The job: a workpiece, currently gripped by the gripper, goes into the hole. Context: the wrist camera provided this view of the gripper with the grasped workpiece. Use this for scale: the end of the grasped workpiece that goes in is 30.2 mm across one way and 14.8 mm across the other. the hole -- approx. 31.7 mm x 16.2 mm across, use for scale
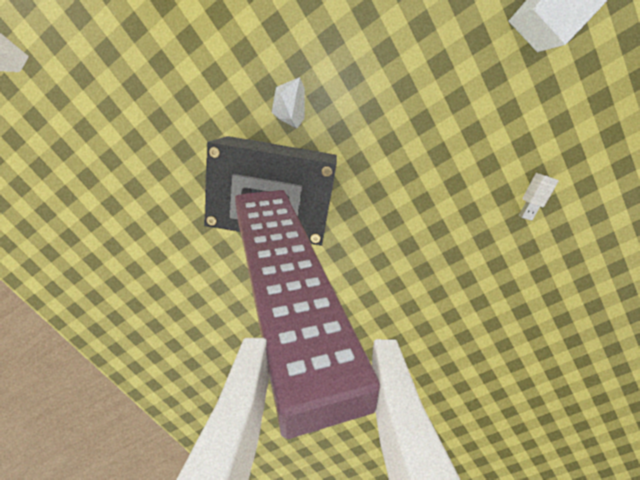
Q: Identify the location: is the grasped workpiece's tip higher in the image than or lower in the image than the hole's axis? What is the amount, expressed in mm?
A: Higher, 4.3 mm
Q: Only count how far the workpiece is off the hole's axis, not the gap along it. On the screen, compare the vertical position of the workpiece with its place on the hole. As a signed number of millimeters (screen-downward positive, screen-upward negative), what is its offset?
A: -4.3 mm
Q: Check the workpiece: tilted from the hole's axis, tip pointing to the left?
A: Yes
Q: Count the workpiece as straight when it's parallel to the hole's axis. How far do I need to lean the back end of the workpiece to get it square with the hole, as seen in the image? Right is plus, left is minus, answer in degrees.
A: -20°
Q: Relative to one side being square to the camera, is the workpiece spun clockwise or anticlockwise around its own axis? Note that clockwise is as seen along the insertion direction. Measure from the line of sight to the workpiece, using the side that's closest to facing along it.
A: Clockwise
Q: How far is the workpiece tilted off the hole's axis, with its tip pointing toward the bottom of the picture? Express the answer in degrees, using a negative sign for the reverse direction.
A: -11
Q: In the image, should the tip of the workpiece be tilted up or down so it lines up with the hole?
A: down
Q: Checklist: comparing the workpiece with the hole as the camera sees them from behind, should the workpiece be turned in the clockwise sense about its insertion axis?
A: Yes
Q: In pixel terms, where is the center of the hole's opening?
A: [264, 202]
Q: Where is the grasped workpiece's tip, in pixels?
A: [260, 202]
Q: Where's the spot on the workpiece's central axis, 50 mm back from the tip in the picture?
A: [276, 247]
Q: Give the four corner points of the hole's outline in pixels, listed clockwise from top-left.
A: [241, 186], [290, 194], [287, 218], [239, 210]
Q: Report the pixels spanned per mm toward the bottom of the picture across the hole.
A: 1.5
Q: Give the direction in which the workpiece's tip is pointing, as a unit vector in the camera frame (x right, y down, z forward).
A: [-0.29, -0.53, 0.80]
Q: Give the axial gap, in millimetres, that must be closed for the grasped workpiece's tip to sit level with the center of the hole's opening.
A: 14.0 mm
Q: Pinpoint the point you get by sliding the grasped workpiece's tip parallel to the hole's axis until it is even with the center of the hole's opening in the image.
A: [265, 196]
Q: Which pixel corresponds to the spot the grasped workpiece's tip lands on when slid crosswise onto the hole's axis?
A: [260, 209]
